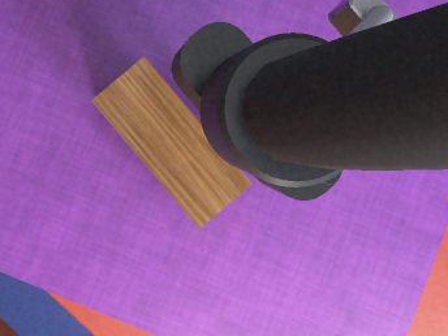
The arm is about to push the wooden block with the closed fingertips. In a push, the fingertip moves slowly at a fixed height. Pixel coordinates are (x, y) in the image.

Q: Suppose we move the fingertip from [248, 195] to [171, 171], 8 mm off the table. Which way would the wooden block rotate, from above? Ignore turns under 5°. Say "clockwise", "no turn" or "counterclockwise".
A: clockwise
